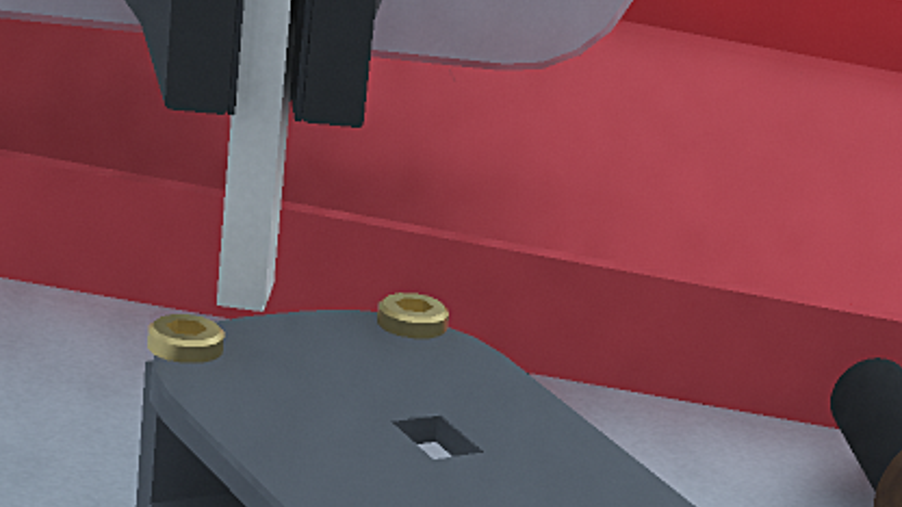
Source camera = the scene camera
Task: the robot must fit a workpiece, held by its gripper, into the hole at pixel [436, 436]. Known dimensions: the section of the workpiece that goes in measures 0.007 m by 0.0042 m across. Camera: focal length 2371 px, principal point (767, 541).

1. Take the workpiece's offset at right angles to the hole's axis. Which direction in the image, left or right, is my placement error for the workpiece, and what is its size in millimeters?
Left, 17.9 mm
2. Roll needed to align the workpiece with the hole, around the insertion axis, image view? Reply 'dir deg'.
ccw 34
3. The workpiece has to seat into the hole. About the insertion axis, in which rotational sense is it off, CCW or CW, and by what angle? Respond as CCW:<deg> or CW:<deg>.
CW:34
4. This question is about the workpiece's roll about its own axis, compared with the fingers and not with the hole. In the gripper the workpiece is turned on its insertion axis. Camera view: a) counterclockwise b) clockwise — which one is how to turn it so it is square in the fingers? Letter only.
a
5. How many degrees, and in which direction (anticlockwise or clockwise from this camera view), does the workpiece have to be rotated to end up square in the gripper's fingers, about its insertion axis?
10°, anticlockwise
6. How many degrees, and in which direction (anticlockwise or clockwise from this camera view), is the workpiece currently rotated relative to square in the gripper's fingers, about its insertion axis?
10°, clockwise
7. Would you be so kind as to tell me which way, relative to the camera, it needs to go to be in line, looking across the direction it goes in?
Toward the camera
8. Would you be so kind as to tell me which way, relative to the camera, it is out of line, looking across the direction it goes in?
Away from the camera
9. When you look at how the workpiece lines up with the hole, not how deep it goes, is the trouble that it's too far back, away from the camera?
Yes
